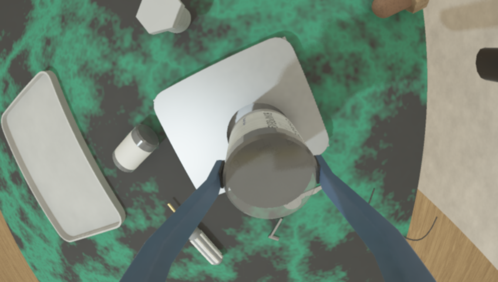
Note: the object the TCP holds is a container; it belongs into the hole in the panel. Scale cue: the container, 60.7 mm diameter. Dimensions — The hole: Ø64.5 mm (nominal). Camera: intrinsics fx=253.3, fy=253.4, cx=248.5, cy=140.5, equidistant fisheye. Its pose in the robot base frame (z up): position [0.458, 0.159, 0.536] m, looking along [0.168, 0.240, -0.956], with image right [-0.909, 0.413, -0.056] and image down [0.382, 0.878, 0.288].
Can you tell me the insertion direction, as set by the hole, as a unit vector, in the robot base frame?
[0.00, 0.00, -1.00]
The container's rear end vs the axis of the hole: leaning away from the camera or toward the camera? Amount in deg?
Away, 1°
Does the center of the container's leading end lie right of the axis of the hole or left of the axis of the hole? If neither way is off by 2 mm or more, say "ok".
Right
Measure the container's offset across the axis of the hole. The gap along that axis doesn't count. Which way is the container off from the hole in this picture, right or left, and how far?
Right, 4.1 mm
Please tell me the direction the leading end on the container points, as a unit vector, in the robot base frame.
[0.05, -0.05, -1.00]
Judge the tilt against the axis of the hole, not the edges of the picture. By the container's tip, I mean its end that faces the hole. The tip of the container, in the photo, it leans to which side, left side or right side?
left
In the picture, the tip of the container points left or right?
left
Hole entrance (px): [259, 135]
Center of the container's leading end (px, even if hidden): [263, 141]
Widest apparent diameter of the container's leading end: 62 px
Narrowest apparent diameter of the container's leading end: 59 px
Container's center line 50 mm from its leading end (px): [267, 163]
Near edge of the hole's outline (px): [260, 102]
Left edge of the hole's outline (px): [226, 134]
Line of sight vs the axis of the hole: 16°
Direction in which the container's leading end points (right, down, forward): [-0.01, -0.31, 0.95]
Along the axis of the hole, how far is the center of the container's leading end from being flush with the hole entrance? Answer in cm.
Hard to tell at this size: roughly 0.50 to 3.10 cm. A closer look would settle it.
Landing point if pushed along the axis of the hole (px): [263, 135]
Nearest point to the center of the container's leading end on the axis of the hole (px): [258, 141]
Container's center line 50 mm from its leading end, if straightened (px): [263, 162]
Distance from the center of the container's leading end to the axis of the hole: 0.41 cm
